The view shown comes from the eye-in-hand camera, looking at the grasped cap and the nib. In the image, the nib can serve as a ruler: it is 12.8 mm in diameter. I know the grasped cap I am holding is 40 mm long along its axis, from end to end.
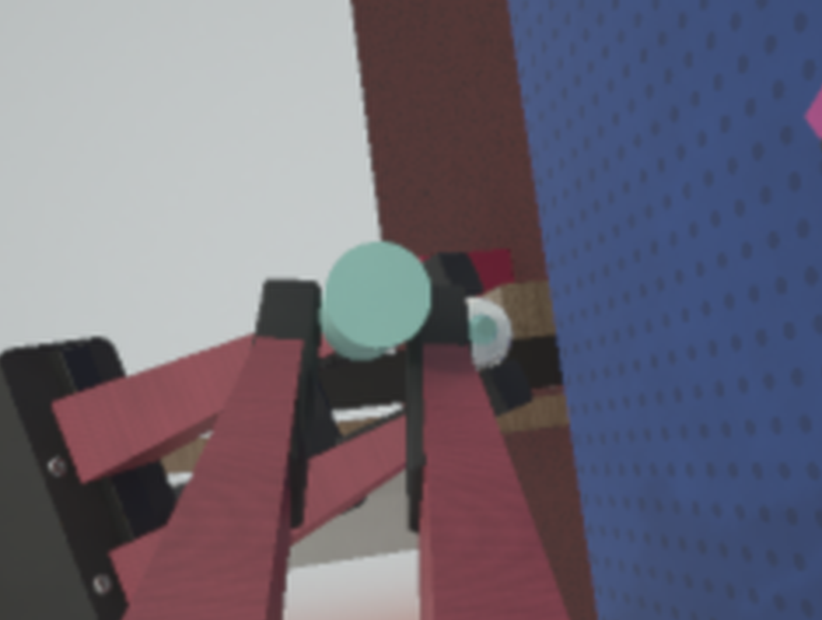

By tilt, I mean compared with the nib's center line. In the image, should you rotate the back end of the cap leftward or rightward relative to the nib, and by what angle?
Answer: Leftward, 4°
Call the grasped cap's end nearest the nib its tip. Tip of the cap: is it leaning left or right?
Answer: Left.
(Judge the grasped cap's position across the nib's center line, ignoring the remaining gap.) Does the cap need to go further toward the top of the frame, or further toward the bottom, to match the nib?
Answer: Further toward the bottom
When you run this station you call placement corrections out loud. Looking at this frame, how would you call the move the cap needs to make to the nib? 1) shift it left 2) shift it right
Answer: 2
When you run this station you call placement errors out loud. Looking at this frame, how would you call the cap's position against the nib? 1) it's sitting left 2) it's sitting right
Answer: 1
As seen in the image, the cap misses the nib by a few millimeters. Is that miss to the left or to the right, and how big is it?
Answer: To the left, 24 mm
